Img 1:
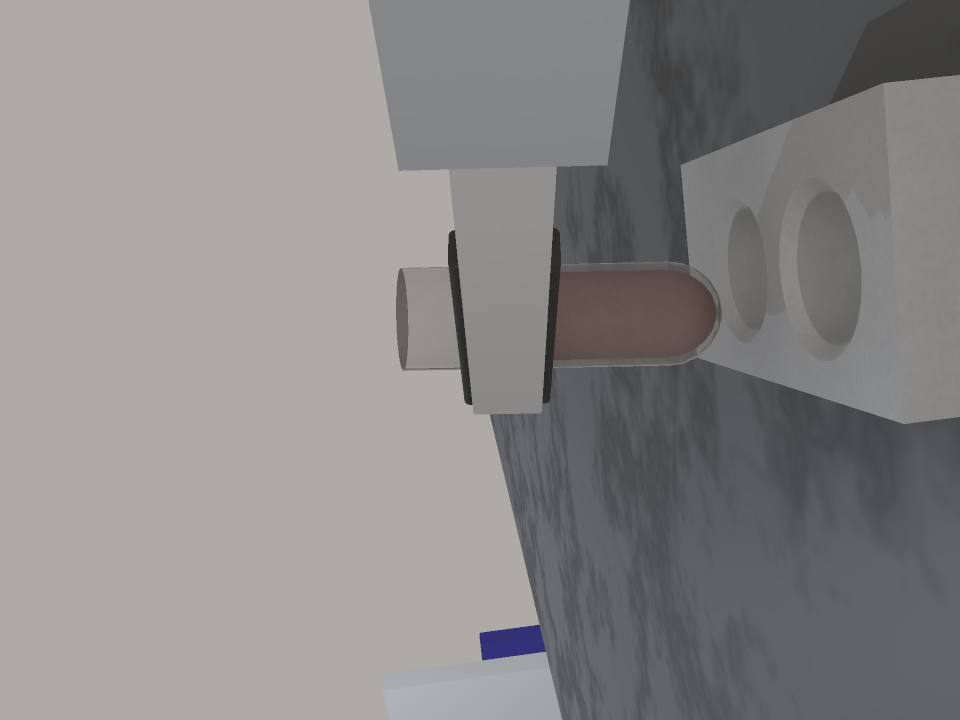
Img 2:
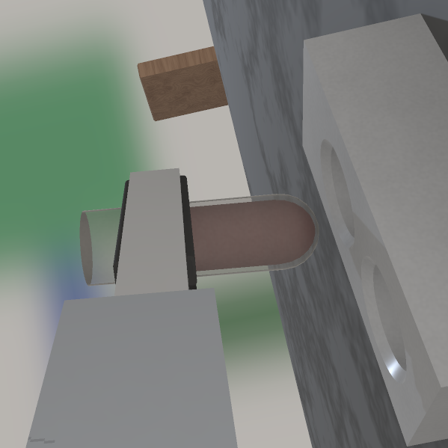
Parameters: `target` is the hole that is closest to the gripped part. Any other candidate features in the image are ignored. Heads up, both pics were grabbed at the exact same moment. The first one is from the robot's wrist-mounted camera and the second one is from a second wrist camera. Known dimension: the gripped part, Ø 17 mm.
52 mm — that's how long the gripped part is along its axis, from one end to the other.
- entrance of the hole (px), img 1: (738, 270)
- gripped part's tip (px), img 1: (719, 312)
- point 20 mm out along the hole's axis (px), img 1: (621, 283)
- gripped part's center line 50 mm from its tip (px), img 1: (414, 319)
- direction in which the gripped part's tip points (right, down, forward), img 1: [1.00, -0.02, -0.03]
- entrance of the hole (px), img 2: (336, 193)
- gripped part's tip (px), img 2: (317, 228)
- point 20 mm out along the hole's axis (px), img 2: (246, 213)
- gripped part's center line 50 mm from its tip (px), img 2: (95, 247)
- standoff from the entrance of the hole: 5 mm
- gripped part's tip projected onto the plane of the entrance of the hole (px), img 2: (340, 223)
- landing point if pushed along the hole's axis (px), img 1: (750, 309)
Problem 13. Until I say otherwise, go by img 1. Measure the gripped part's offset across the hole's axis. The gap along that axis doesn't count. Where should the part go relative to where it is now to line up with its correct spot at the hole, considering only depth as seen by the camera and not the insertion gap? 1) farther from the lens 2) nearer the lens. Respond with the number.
1
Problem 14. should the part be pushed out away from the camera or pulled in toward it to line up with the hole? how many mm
pushed out away from the camera, 3 mm
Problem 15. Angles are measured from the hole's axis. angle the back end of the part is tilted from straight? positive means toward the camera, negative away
-5°
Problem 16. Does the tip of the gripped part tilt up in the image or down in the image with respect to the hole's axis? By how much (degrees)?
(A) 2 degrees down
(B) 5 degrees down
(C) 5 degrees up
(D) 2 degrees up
B
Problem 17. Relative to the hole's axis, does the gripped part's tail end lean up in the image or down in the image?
up
